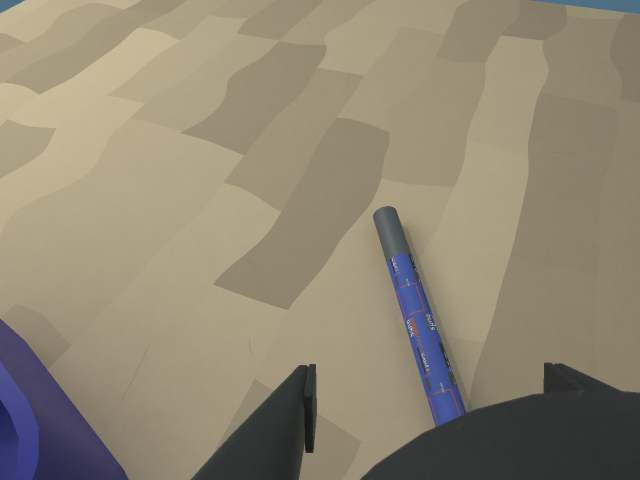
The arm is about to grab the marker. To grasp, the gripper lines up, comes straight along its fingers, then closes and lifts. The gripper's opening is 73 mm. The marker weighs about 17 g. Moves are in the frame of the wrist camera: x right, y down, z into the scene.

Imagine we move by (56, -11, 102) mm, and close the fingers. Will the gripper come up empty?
Yes.

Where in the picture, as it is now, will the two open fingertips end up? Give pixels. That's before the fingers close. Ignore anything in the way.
(419, 308) and (553, 306)
